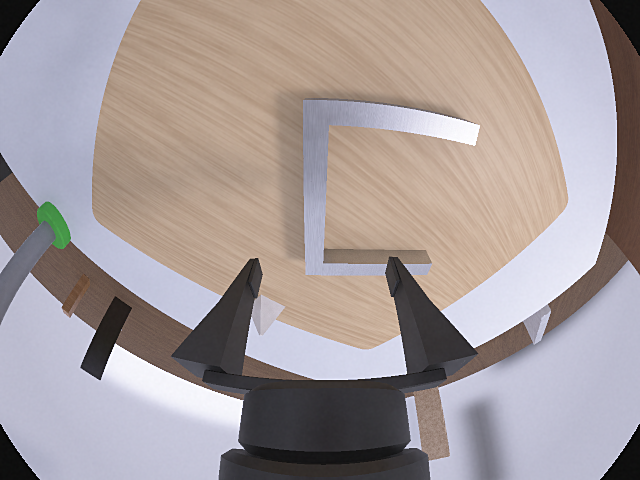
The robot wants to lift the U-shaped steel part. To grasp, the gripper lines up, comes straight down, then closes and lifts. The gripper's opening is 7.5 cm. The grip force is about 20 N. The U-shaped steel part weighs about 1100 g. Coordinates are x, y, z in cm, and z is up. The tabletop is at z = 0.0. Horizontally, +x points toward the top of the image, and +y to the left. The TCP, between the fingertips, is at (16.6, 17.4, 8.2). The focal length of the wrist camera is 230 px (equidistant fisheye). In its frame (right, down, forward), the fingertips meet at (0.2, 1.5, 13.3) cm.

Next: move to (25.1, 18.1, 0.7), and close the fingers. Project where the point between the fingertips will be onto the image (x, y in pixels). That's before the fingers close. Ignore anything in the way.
(312, 97)

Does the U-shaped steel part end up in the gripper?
No
